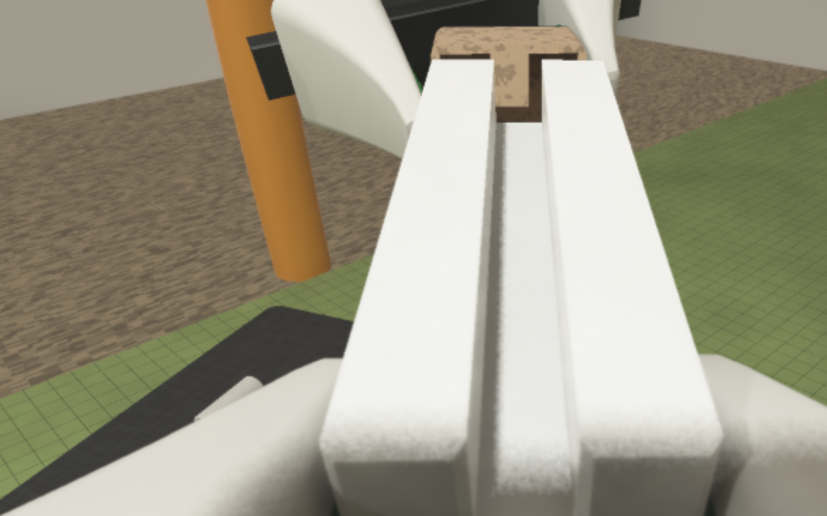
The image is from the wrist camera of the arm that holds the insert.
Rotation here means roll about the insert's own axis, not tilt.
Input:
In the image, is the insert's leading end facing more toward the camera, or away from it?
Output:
away
